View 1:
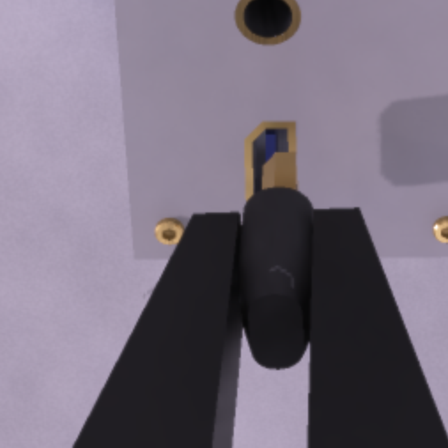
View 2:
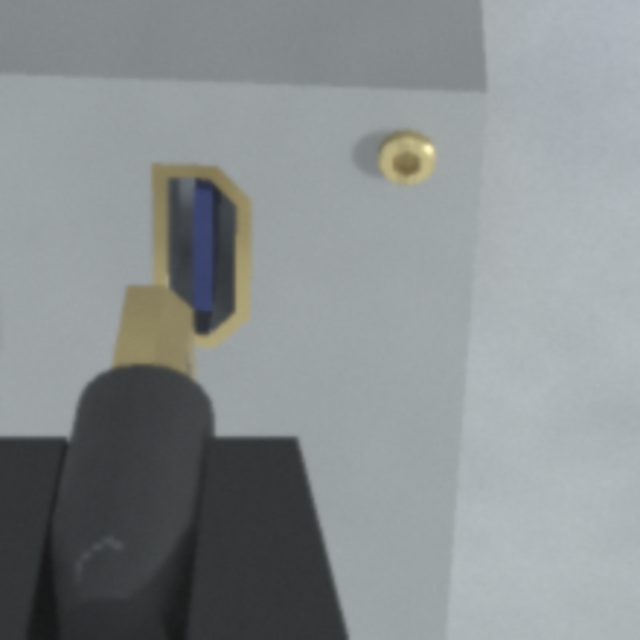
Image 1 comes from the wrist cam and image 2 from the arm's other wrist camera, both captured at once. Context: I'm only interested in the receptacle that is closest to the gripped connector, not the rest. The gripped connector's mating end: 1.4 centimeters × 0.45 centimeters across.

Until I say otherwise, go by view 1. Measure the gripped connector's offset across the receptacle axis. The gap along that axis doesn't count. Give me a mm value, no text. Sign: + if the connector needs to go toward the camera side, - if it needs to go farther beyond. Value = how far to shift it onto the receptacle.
-2.5
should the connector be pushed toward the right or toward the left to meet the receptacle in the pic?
toward the left
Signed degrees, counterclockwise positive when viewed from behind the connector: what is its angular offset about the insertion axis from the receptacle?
+2
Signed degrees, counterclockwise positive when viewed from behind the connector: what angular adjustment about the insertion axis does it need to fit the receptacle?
-2
